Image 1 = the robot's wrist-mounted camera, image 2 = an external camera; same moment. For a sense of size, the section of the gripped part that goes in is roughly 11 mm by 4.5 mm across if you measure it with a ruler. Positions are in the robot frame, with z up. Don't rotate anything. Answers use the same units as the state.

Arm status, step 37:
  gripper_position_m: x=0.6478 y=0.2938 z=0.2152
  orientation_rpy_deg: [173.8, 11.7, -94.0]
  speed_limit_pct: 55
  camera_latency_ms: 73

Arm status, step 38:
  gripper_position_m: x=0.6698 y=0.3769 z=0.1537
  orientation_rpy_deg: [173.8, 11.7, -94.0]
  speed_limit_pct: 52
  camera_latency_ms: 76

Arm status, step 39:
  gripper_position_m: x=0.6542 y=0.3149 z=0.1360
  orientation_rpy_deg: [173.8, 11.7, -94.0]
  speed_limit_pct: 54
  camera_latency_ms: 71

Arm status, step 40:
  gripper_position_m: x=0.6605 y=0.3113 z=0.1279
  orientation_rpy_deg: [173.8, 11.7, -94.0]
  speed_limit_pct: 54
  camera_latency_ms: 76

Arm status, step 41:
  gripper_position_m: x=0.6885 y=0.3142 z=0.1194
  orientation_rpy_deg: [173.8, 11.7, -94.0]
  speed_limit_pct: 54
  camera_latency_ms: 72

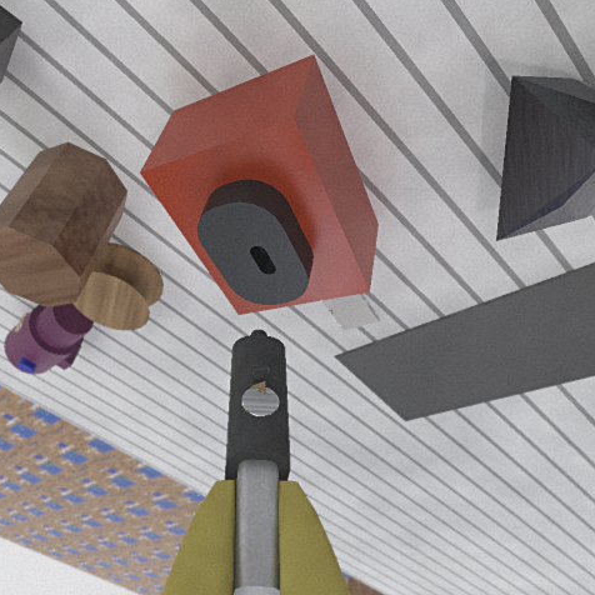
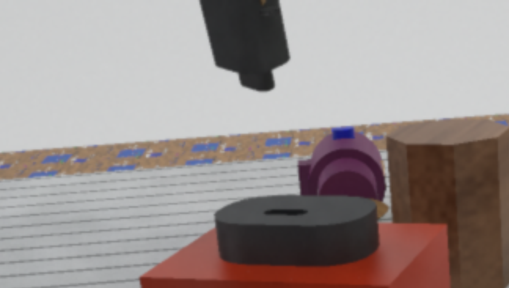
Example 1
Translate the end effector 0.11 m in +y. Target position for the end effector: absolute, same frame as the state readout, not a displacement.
x=0.6885 y=0.4242 z=0.1194
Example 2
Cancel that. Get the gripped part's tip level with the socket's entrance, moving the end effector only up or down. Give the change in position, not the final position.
x=0.0000 y=0.0000 z=-0.0323
